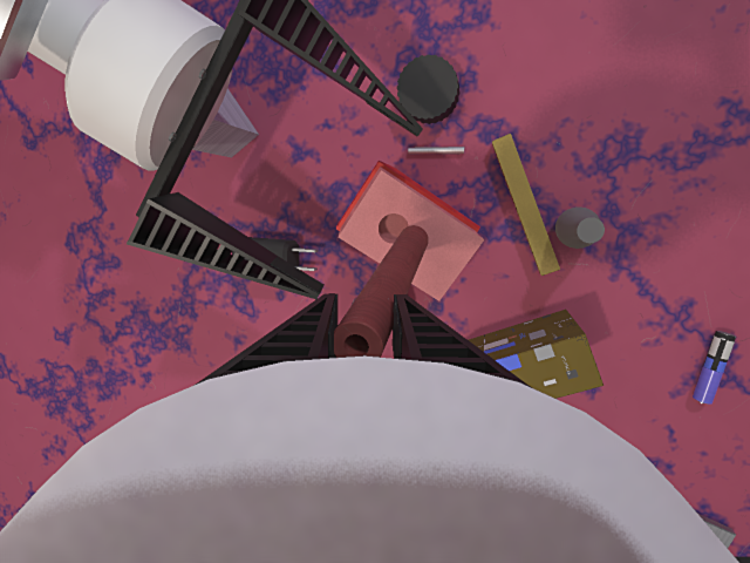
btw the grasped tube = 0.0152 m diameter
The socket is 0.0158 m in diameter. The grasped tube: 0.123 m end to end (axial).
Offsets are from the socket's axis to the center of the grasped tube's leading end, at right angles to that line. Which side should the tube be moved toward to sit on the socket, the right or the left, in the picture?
left
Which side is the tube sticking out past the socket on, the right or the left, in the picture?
right
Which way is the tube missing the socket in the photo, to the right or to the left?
It's missing it to the right.
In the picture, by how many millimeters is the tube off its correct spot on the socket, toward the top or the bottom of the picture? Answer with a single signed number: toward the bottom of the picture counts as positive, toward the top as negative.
+5.3 mm
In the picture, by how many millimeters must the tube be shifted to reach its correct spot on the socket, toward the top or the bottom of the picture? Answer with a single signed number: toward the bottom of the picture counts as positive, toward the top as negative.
-5.3 mm
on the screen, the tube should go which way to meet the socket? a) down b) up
b
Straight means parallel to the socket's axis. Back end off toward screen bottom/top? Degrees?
Toward screen bottom, 2°
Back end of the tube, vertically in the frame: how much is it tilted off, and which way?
2°, down
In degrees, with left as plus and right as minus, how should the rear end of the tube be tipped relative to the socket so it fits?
-13°
